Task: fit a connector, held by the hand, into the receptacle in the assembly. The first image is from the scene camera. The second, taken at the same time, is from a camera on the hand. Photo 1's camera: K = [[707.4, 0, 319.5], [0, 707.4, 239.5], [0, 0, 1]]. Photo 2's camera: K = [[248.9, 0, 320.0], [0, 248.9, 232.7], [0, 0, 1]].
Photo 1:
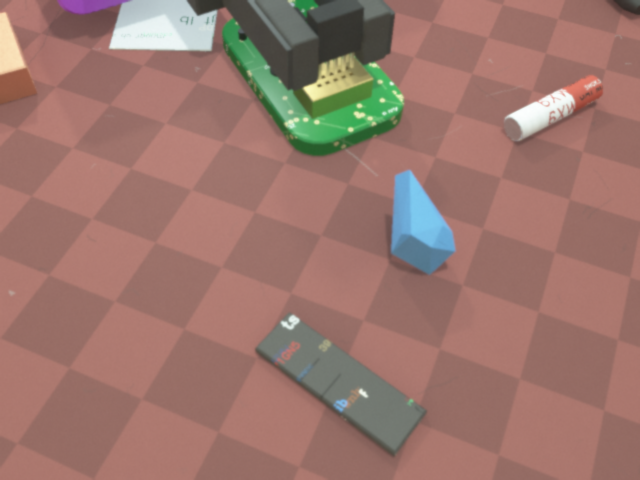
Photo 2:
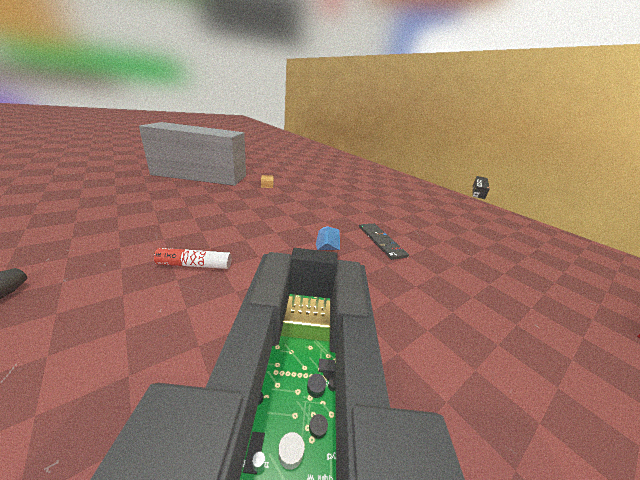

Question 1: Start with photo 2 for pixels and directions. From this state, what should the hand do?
It's lined up and straight, so slide it straight in.
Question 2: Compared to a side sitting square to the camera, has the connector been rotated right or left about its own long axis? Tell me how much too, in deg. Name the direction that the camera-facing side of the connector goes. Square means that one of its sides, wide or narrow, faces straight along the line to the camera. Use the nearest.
right, 0.2°
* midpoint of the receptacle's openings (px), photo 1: (333, 76)
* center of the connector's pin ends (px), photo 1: (333, 69)
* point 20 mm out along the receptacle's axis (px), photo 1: (334, 33)
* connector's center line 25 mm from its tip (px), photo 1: (335, 14)
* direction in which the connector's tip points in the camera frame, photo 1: [-0.01, 0.58, 0.82]
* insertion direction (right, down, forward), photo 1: [-0.02, 0.58, 0.81]
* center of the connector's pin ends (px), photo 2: (308, 304)
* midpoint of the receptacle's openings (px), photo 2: (308, 310)
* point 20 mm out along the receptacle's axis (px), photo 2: (312, 276)
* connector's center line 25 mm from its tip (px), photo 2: (314, 260)
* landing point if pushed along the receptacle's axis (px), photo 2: (308, 310)
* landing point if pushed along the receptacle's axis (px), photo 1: (333, 76)
